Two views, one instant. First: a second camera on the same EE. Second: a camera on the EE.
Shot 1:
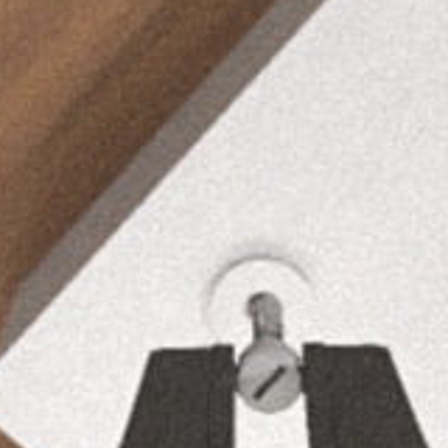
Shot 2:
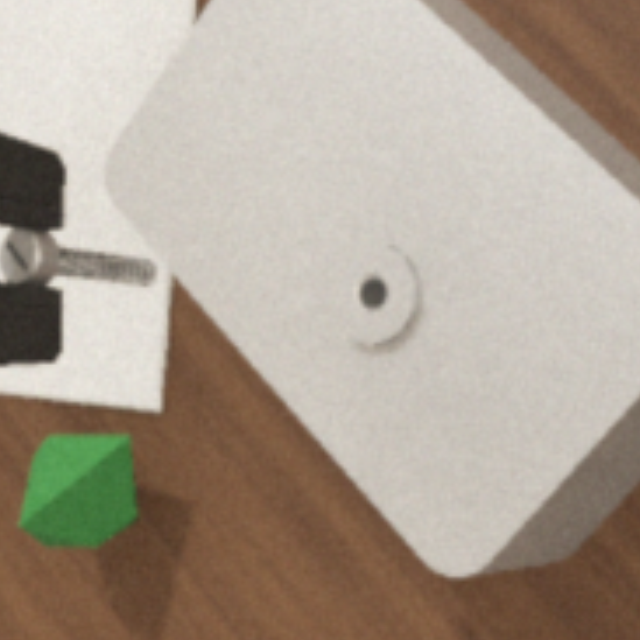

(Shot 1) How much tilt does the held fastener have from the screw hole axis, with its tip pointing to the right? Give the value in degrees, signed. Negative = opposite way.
0
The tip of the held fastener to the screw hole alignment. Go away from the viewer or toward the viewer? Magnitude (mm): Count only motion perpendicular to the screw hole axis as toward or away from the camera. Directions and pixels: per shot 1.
11.3 mm away
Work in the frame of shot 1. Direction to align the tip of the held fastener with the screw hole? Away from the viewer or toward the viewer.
away
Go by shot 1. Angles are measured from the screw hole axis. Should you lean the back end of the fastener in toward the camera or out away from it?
away
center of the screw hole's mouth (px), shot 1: (262, 310)
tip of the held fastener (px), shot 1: (267, 310)
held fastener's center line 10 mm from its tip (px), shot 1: (268, 348)
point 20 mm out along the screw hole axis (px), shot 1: (265, 391)
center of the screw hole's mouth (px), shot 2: (370, 293)
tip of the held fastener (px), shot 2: (148, 272)
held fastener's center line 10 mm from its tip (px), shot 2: (78, 263)
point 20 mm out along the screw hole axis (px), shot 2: (271, 277)
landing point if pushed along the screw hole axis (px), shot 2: (288, 293)
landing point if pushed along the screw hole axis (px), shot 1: (263, 213)
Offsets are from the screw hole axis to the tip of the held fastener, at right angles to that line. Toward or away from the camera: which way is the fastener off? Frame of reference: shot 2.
Away from the camera
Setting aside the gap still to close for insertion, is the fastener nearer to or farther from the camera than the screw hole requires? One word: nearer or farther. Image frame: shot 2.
farther
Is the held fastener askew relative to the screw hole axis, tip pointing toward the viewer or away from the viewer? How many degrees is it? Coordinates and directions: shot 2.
4° toward
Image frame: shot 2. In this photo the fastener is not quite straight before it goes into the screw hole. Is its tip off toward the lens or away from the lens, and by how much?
Toward the lens, 4°
